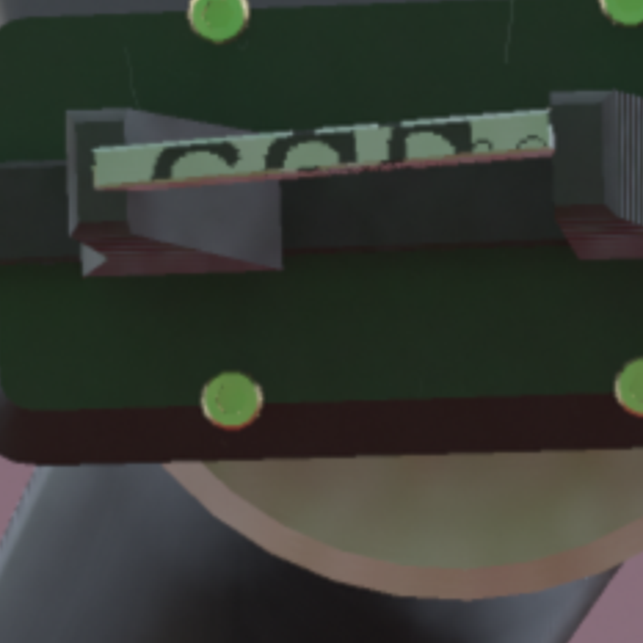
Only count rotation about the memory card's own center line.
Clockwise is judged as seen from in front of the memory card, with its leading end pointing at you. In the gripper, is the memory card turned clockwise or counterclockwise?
Counterclockwise

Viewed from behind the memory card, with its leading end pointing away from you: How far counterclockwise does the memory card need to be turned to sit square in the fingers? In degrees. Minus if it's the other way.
3

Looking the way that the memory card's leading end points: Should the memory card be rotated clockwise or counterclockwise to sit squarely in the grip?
Counterclockwise
